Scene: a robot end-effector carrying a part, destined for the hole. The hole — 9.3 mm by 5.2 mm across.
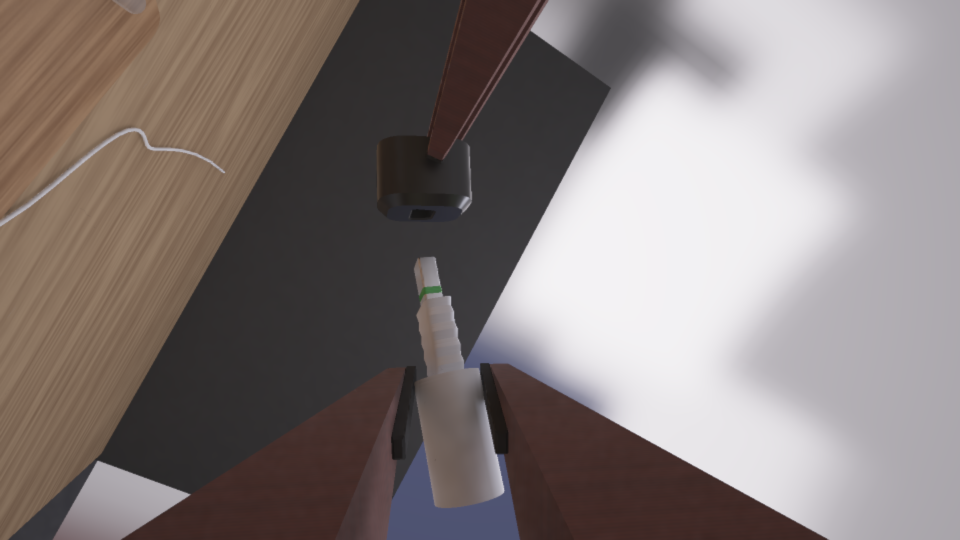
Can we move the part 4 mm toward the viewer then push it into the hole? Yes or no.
No. Swing the part's back end 9° to the left and 7° away from the viewer, pivoting on its tip. Then make that move, and push it straight in.
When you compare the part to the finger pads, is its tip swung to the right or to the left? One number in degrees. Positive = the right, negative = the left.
-9
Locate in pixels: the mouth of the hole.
(421, 215)
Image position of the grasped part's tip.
(424, 262)
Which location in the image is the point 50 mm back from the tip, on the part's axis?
(464, 472)
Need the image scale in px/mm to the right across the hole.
4.1
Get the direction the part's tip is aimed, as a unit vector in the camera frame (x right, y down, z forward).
[-0.21, -0.94, 0.27]
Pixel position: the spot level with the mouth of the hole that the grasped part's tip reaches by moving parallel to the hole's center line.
(423, 218)
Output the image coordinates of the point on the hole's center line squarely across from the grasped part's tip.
(423, 259)
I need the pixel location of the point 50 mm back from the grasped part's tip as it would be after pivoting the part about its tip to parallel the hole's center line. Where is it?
(430, 473)
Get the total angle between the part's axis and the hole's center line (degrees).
11°
